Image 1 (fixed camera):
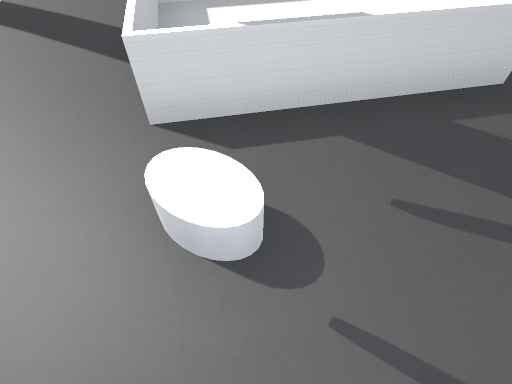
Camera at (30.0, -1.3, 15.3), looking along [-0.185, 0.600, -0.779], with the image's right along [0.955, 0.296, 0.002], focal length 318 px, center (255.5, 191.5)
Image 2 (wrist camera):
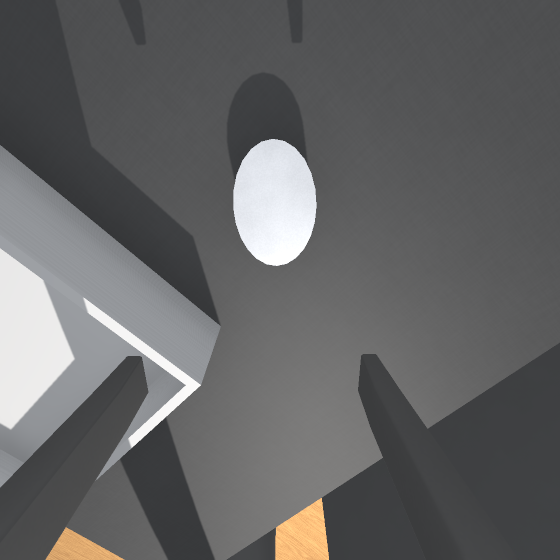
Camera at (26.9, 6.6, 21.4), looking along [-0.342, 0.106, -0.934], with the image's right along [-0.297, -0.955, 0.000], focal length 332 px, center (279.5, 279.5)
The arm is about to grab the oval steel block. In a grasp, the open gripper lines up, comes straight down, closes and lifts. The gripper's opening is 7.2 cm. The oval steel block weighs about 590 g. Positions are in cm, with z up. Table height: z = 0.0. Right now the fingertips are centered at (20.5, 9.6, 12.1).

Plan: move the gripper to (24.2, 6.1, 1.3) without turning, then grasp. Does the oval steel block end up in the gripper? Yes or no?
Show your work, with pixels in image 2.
Open fingertips: (241, 197) and (364, 196)
Their height above the table: 1.3 cm
Way in: a finger hits the oval steel block at (238, 216).
Answer: No

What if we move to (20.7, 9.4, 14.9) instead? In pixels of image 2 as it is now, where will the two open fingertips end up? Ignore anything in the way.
(109, 434) and (391, 432)

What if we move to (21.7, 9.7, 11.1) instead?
(138, 332) and (342, 330)
